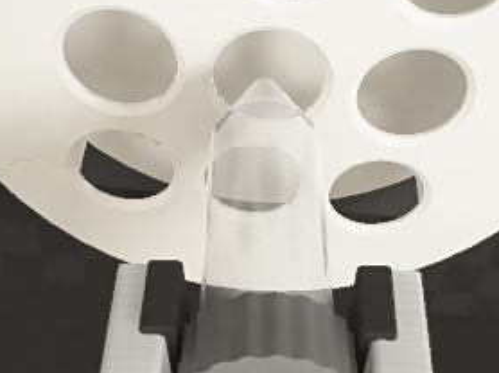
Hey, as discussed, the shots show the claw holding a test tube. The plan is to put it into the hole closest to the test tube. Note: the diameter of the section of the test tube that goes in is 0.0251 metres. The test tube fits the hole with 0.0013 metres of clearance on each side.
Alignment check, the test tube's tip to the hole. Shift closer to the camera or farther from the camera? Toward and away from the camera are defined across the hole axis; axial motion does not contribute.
Closer
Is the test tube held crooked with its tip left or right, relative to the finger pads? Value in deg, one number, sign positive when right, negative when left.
-2
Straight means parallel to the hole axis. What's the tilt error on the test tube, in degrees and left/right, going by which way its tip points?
2° left
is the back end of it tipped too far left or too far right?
right
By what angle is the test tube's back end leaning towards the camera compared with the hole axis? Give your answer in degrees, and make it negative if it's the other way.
4
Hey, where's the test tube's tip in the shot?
(264, 89)
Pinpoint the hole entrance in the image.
(268, 82)
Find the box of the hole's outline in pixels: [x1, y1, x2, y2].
[212, 33, 324, 126]
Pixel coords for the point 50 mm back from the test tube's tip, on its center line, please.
(265, 232)
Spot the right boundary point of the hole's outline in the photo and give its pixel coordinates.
(324, 84)
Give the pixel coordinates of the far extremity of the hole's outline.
(266, 126)
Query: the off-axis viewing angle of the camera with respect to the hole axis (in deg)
38°
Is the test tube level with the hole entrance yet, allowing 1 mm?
Yes
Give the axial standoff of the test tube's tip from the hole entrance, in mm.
0.4 mm
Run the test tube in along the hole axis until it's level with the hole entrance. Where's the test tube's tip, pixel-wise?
(264, 88)
